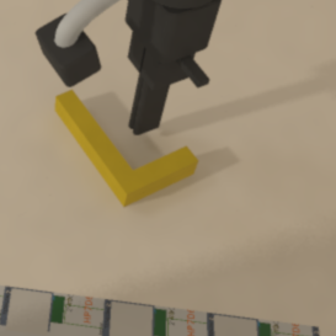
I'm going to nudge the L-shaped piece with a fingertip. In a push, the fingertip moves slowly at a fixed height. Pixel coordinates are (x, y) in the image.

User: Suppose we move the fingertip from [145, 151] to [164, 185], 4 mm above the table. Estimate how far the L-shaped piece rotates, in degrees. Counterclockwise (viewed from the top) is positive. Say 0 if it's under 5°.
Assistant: -11
